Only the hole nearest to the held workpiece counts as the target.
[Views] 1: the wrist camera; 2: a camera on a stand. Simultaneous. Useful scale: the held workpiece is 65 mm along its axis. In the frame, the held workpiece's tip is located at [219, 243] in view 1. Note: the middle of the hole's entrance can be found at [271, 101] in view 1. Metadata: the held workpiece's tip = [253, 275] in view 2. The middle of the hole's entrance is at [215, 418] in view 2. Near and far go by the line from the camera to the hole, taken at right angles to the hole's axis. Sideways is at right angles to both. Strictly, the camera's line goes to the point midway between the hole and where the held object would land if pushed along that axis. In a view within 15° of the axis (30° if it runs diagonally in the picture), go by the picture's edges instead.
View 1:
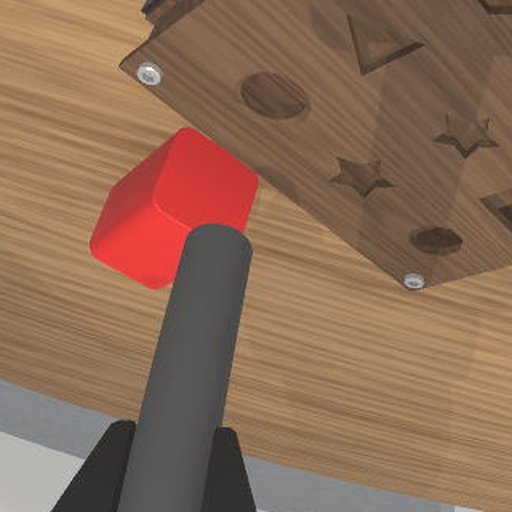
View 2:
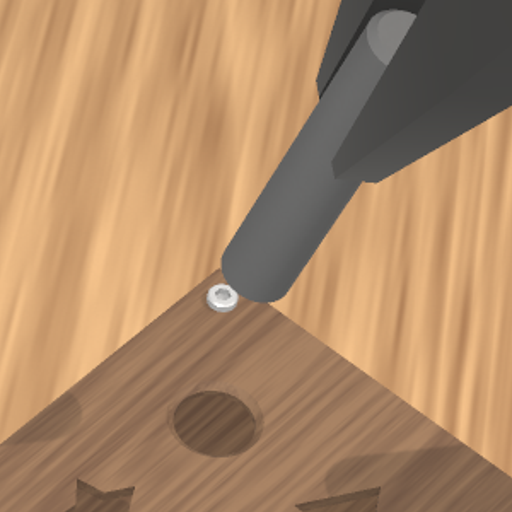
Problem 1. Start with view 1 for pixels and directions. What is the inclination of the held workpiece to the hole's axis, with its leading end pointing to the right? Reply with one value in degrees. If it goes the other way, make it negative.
-3
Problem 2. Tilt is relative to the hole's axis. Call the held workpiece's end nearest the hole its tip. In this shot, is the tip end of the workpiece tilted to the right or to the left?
It's tilted to the left.
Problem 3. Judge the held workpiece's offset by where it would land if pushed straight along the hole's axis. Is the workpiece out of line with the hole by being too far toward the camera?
Yes
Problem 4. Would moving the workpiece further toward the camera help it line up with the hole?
No
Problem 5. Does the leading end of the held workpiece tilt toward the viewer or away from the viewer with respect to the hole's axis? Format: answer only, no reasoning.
Away
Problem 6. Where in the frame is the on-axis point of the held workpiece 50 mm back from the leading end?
[165, 496]
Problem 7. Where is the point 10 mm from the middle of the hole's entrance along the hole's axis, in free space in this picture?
[259, 136]
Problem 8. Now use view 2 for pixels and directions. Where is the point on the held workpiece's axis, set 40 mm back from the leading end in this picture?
[345, 134]
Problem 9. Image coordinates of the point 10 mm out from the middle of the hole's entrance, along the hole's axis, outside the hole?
[221, 382]
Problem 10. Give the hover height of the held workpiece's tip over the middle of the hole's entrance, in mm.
37.8 mm
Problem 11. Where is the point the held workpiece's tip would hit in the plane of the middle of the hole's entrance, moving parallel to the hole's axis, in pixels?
[229, 417]
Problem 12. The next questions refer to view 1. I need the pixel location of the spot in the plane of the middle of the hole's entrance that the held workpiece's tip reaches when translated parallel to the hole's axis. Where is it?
[270, 92]
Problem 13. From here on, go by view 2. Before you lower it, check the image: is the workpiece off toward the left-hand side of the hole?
No
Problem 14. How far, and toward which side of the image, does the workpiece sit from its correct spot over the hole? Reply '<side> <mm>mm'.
right 2.4mm
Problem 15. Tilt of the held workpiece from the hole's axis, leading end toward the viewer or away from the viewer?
Away
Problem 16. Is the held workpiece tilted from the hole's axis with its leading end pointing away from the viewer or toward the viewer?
Away
